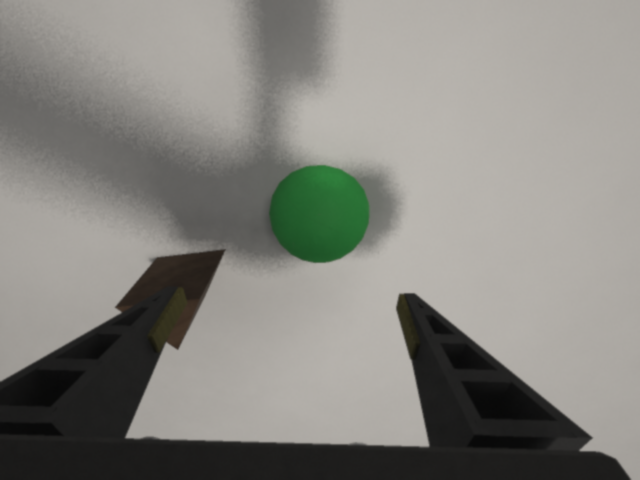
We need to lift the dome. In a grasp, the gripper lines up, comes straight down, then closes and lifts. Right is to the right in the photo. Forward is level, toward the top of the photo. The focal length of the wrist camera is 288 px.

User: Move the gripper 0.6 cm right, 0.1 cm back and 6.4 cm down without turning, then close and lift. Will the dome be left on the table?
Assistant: No.

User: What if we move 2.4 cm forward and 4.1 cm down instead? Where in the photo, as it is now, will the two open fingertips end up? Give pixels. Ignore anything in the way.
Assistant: (210, 187) and (385, 192)

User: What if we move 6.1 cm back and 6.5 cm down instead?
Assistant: (248, 295) and (363, 298)

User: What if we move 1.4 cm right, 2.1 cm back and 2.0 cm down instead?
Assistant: (244, 300) and (411, 304)

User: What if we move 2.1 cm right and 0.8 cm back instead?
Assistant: (247, 310) and (452, 316)
